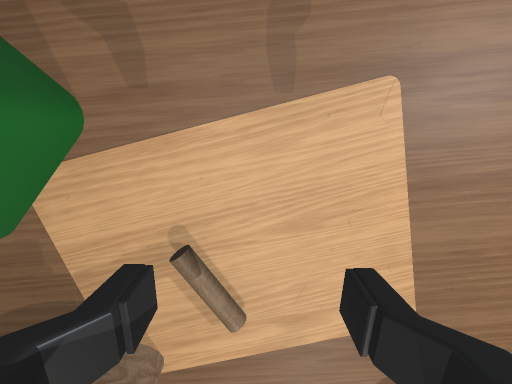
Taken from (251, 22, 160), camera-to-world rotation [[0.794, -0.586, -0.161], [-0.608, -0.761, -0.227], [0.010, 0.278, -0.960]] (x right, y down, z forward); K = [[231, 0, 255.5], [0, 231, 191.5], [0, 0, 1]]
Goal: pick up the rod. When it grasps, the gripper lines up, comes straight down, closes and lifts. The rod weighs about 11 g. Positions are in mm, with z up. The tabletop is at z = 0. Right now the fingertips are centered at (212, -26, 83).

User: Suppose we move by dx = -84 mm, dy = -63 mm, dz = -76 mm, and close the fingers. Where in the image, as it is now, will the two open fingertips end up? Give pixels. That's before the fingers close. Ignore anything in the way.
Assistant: (173, 328) and (262, 329)

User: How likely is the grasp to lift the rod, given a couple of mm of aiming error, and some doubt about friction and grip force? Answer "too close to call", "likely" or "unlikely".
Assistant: unlikely
